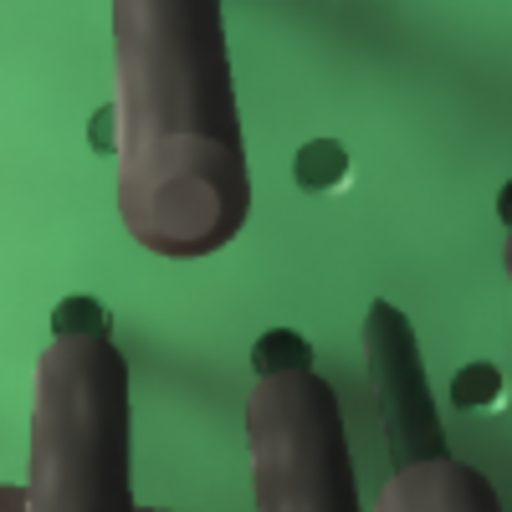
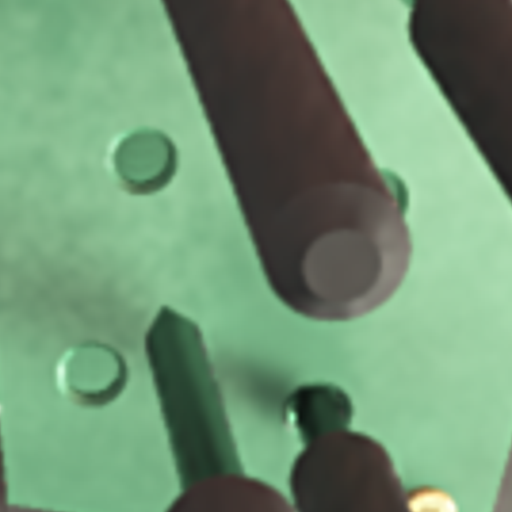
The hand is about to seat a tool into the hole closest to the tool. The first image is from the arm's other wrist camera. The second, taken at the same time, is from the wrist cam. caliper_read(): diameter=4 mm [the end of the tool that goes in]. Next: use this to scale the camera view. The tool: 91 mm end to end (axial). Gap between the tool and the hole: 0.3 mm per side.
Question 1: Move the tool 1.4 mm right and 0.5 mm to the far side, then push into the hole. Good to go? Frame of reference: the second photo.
Yes. It's already straight, so go ahead.
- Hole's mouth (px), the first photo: (325, 167)
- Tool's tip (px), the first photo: (378, 300)
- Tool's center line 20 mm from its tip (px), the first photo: (409, 413)
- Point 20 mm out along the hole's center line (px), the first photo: (346, 250)
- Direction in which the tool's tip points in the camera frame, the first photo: [0.00, -0.34, 0.94]
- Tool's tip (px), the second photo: (164, 309)
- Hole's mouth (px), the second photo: (142, 161)
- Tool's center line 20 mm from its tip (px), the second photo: (198, 430)
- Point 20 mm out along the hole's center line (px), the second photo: (169, 255)
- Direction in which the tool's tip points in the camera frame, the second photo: [0.00, -0.31, 0.95]
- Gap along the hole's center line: 30.3 mm
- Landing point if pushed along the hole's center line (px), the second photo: (122, 159)
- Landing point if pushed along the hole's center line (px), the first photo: (341, 169)

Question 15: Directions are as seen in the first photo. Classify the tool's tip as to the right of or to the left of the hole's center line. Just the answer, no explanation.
Right

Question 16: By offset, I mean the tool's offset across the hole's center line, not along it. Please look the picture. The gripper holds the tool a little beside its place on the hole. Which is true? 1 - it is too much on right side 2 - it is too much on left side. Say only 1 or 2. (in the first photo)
1
